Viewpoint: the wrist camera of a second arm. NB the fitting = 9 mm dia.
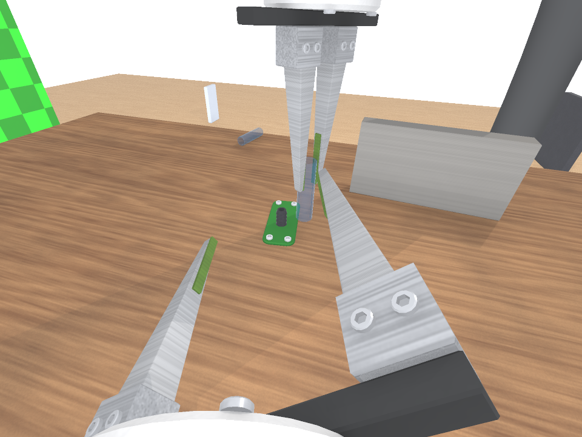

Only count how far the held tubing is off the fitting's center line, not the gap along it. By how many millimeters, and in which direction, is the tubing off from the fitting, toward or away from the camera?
12.0 mm toward the camera
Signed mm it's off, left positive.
-17.5 mm
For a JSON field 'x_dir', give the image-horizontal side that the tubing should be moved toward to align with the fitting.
left
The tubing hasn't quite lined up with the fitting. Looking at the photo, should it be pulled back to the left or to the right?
It should be pulled back to the left.
